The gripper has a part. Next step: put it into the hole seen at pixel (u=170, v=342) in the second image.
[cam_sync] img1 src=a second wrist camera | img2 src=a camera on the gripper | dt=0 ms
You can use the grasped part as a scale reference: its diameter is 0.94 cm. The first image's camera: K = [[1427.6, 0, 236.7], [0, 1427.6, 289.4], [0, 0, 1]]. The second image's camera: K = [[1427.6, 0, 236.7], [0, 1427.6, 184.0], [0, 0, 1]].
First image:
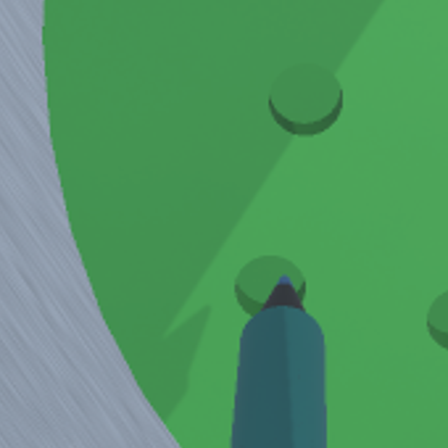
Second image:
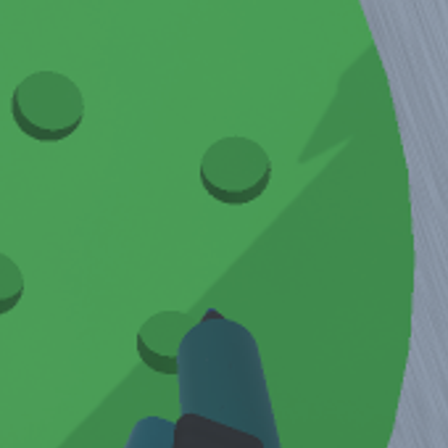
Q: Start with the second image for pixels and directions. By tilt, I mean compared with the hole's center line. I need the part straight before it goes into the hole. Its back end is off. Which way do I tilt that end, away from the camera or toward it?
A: Away from the camera.
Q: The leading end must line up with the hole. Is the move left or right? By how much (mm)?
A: left, 5 mm
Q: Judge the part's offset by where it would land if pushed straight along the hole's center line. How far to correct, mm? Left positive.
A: 5 mm
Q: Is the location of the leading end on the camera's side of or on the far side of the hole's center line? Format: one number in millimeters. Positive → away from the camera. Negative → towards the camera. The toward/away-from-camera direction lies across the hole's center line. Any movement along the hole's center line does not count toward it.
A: -15
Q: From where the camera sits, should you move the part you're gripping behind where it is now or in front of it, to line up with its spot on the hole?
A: Behind
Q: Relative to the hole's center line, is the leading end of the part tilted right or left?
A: left
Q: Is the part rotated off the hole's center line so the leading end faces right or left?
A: left
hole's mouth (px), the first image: [305, 99]
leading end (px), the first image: [284, 278]
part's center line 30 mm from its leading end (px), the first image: [280, 402]
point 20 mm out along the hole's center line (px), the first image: [310, 140]
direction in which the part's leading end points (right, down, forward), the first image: [0.05, -0.43, 0.90]
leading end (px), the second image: [211, 311]
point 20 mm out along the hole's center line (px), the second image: [168, 401]
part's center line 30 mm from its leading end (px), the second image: [224, 399]
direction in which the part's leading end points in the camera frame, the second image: [-0.06, -0.22, 0.97]
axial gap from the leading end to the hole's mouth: 26 mm
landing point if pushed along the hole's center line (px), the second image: [209, 245]
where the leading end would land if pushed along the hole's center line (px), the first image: [282, 210]
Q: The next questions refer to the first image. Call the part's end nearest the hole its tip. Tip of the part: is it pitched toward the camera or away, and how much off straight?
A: Toward, 4°
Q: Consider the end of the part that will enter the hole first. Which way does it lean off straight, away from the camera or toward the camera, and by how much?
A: Toward the camera, 4°
